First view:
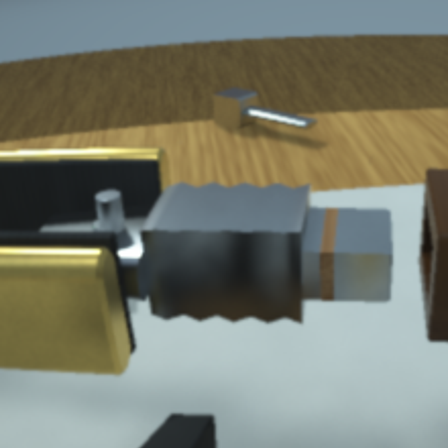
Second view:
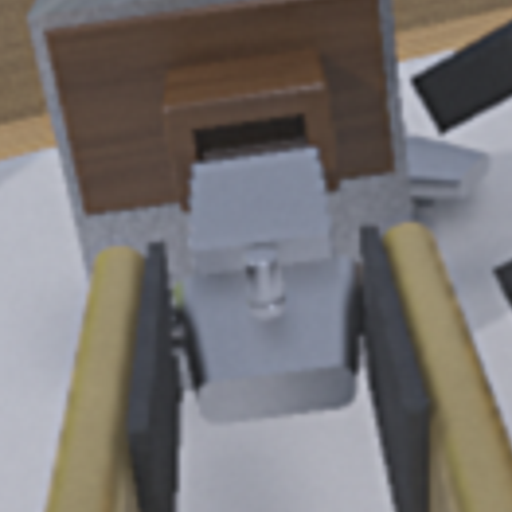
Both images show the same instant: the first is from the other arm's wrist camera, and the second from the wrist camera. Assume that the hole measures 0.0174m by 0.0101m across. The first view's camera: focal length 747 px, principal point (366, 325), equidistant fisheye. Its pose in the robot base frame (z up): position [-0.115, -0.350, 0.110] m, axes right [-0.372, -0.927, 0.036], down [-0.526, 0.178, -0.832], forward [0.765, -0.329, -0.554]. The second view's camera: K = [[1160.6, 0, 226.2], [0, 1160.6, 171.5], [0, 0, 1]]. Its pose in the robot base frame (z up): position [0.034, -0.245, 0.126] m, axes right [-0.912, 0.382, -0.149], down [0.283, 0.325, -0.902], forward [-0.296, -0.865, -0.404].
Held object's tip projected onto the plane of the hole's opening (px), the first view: (426, 255)
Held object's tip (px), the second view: (258, 168)
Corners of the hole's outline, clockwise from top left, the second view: (191, 129), (304, 113), (312, 173), (202, 188)
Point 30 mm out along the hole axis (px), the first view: (235, 244)
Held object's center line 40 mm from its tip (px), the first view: (140, 248)
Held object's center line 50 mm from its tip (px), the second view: (273, 354)
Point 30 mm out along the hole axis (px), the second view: (259, 241)
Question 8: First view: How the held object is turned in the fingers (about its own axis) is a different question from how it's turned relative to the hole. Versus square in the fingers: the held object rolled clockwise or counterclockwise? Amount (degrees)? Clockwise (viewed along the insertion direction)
Counterclockwise, 4°
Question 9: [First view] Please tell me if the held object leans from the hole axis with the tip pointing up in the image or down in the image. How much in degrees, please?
0°
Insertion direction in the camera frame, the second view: [-0.01, -0.41, 0.91]
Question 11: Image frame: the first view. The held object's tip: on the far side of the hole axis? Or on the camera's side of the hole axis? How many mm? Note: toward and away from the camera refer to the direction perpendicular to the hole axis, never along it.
Camera's side, 0.3 mm
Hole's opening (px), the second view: (252, 151)
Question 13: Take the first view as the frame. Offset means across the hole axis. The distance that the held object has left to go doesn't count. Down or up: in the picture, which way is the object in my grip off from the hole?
down
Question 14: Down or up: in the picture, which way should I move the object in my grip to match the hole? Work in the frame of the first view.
up
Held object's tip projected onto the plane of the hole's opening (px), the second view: (257, 154)
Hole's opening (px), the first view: (426, 250)
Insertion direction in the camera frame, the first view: [1.00, 0.03, 0.02]
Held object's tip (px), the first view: (390, 254)
